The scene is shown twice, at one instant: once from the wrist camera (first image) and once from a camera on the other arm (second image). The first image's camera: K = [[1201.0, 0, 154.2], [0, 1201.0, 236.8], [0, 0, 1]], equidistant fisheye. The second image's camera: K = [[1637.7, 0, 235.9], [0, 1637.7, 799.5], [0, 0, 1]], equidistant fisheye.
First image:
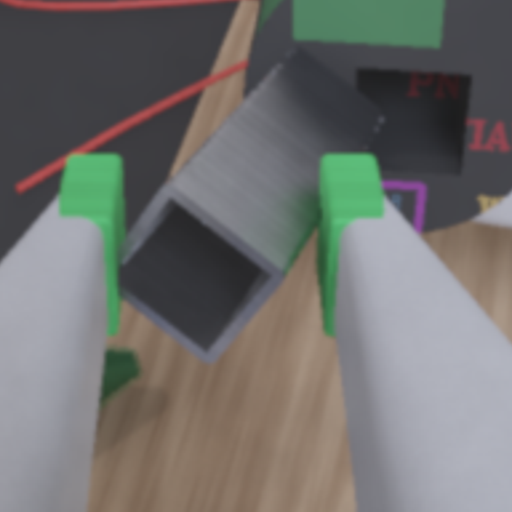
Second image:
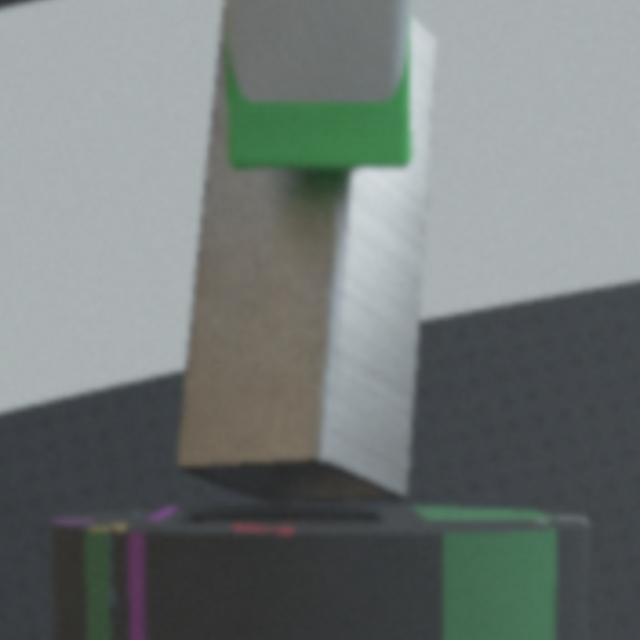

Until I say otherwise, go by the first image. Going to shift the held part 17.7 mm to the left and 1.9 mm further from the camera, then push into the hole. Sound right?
No. That move goes the wrong way. Swing the held part's back end 13 degrees to the right and 6 degrees further from the camera, pivoting on its leading end. Roll it 31 degrees anticlockwise, as seen from its back end. Shift the held part 17.7 mm to the right and 1.9 mm further from the camera. Then slide it straight in.
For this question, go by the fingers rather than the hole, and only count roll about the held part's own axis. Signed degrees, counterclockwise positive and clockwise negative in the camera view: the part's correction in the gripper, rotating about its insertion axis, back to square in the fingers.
33°
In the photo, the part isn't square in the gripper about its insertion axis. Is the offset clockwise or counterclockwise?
Clockwise
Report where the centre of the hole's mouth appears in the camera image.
(410, 122)
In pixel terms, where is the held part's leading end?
(310, 119)
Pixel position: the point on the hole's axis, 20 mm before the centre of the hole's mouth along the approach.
(414, 179)
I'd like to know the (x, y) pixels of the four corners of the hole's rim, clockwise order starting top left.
(356, 67), (472, 74), (460, 175), (350, 168)
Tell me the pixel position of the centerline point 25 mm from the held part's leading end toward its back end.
(267, 175)
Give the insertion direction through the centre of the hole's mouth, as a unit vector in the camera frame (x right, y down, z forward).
[0.15, -0.54, 0.83]
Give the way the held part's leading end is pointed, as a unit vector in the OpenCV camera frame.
[0.38, -0.44, 0.81]
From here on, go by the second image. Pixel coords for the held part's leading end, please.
(292, 482)
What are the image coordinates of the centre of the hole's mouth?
(281, 516)
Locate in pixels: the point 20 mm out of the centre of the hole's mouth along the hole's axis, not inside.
(280, 324)
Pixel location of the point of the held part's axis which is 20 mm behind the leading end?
(306, 316)
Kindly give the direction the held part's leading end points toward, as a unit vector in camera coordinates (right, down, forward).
[-0.09, 1.00, -0.01]
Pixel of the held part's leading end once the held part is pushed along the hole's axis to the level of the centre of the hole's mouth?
(292, 509)
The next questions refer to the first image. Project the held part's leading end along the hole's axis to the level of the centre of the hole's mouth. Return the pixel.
(311, 111)
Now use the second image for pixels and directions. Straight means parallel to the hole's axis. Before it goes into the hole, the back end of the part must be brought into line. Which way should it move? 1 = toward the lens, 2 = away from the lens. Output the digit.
1
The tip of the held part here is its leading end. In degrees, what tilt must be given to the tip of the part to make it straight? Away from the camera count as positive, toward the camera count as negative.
+14°
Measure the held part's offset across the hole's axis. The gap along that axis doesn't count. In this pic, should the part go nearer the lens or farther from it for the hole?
Nearer
